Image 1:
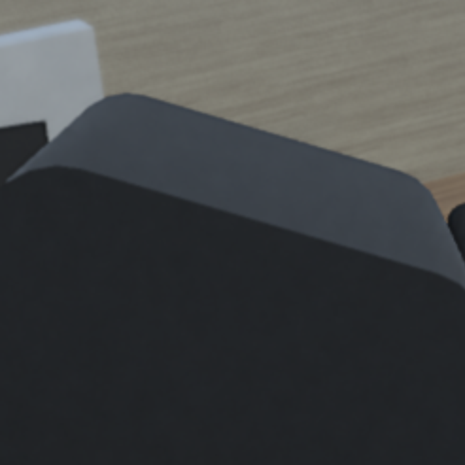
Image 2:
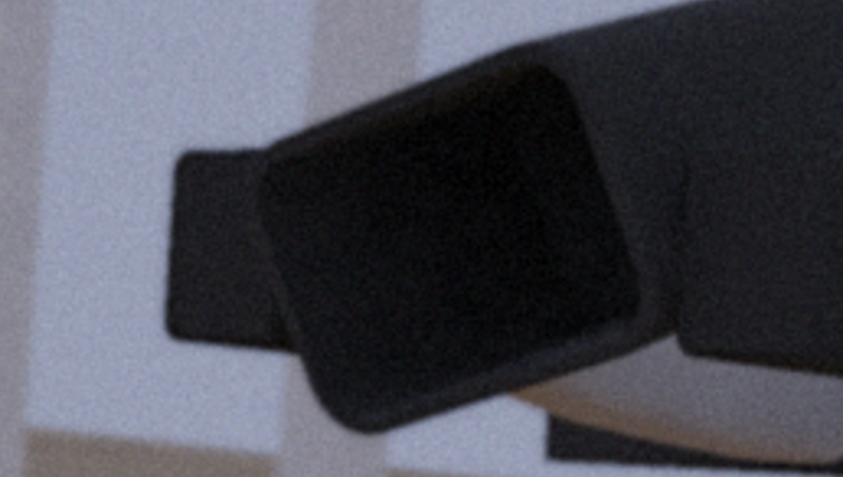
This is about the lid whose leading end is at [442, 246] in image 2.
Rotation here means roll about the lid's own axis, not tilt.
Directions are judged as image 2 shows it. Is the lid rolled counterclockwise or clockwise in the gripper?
Counterclockwise
